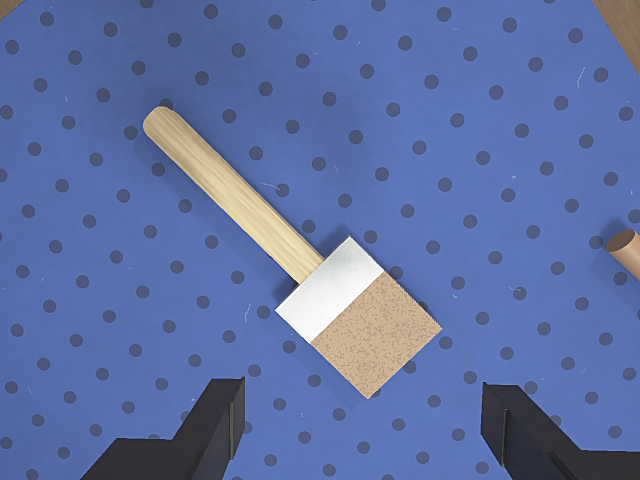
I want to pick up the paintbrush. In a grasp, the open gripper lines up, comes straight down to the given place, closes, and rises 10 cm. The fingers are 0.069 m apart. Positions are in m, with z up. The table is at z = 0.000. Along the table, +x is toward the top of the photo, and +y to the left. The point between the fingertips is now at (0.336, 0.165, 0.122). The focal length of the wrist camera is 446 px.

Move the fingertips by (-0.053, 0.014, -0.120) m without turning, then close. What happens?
It slips out as the fingers close.

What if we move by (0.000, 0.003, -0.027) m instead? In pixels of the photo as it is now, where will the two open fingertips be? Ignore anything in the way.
(252, 367) and (448, 371)
